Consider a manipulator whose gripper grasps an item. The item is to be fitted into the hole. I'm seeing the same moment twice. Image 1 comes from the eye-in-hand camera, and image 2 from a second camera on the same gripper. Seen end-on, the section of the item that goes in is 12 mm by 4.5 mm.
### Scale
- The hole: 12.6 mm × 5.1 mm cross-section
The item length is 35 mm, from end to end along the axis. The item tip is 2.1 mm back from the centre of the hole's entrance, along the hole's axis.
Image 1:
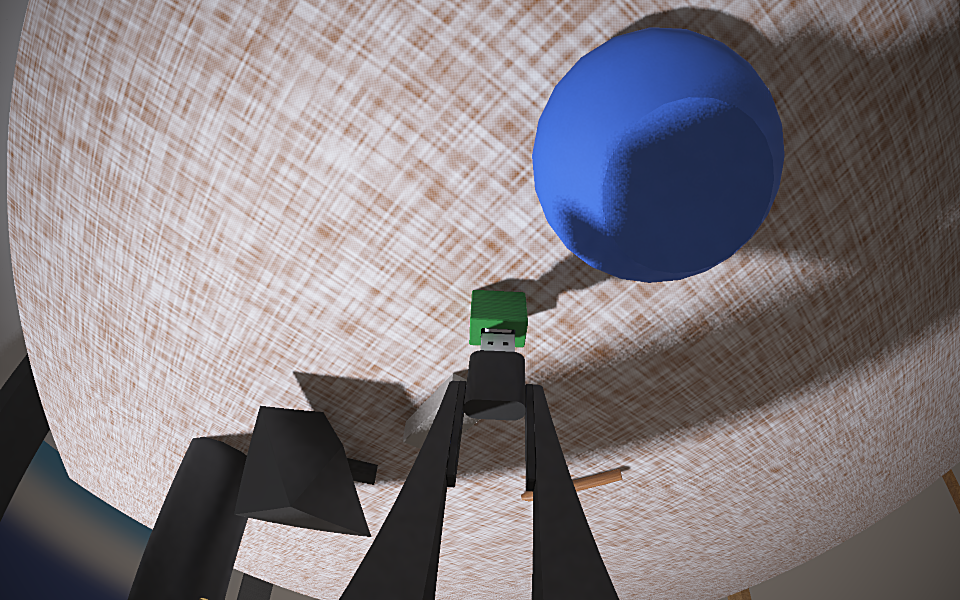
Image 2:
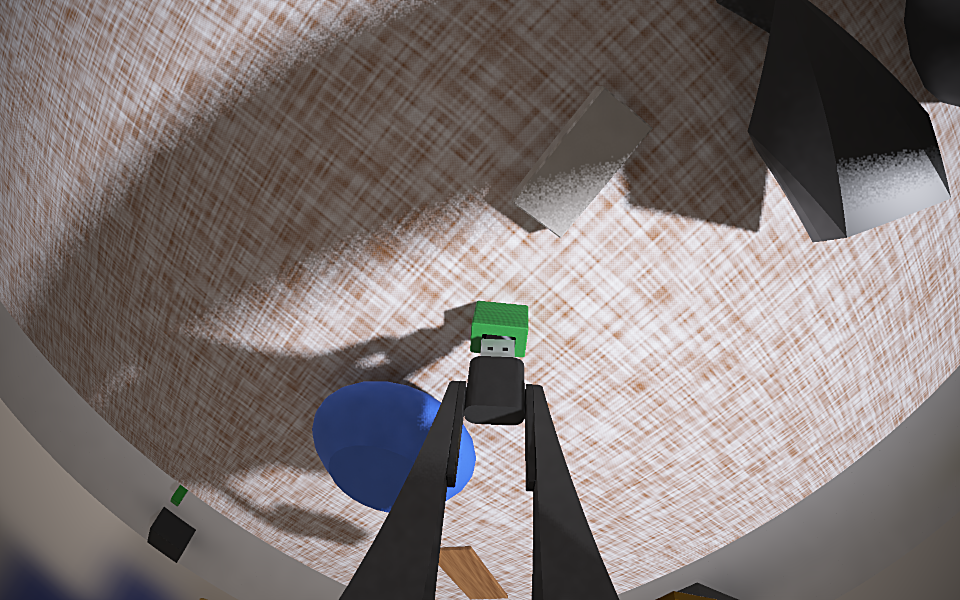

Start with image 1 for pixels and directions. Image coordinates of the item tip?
[498, 338]

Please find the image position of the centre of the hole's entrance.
[498, 333]

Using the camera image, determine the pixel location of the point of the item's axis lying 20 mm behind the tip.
[496, 376]

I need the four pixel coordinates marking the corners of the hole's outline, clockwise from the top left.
[481, 327], [515, 329], [514, 339], [480, 338]

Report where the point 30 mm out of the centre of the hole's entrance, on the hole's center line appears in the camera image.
[498, 397]

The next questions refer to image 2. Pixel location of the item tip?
[498, 343]

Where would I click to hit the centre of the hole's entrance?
[498, 341]

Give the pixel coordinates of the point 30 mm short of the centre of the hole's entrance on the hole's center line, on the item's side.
[492, 393]

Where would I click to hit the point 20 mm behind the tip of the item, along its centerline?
[496, 381]

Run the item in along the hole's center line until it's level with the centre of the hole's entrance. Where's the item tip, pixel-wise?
[498, 340]

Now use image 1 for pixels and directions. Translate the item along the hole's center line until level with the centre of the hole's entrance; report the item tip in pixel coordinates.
[498, 334]

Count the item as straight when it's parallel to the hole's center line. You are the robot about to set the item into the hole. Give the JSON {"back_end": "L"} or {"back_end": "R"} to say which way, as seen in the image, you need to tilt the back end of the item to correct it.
{"back_end": "R"}

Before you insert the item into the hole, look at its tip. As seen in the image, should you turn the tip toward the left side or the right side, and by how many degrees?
The left side, 2 degrees

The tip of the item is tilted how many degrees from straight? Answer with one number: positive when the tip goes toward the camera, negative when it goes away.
-5°

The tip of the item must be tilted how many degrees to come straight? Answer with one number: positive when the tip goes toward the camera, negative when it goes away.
+5°

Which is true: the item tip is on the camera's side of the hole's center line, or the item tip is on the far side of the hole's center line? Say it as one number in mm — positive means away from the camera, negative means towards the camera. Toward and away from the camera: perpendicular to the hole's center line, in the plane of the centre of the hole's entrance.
0

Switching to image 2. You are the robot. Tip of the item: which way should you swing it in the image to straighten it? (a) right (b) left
a

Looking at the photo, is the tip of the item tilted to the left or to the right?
To the left.
